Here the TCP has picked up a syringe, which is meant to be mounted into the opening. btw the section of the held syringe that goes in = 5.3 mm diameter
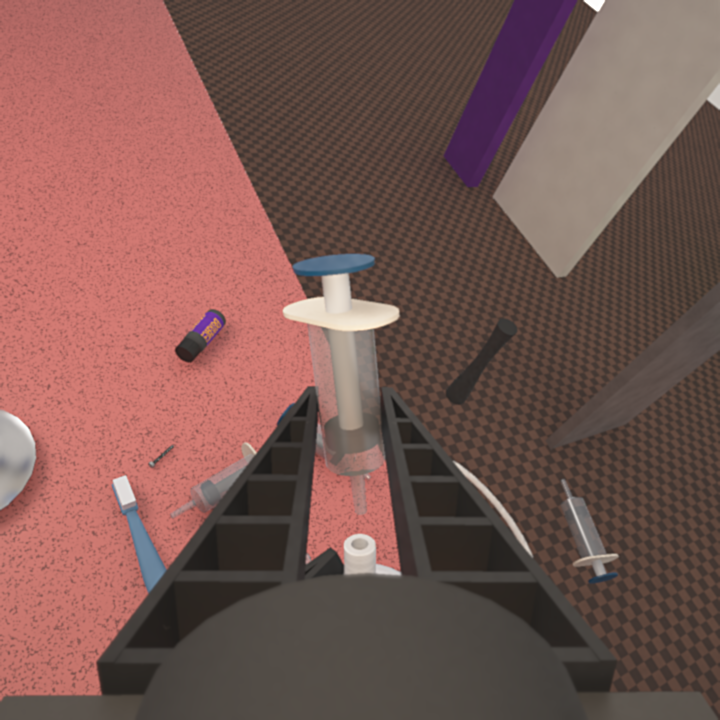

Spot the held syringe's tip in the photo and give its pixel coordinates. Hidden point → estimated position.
[361, 511]

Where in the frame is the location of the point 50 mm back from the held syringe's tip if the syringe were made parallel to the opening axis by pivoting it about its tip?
[359, 385]

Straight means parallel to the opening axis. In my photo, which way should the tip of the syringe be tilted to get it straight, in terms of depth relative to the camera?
Away from the camera

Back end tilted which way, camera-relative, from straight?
Away from the camera.

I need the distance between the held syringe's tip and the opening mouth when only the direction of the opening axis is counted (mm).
1.8 mm

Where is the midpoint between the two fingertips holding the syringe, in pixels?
[349, 402]

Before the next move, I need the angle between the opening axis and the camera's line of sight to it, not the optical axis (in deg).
50 degrees

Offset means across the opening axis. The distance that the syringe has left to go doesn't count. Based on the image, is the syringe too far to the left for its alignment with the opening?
No

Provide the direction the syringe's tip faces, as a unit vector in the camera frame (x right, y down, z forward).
[0.09, 0.93, 0.35]

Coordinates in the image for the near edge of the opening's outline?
[359, 549]

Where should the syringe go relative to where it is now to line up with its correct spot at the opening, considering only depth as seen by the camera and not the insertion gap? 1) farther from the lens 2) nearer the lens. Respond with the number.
2

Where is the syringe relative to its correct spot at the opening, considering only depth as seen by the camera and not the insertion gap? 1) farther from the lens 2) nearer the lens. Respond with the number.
1

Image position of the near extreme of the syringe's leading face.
[361, 514]

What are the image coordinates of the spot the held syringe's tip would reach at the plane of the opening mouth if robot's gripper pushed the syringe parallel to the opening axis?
[361, 515]
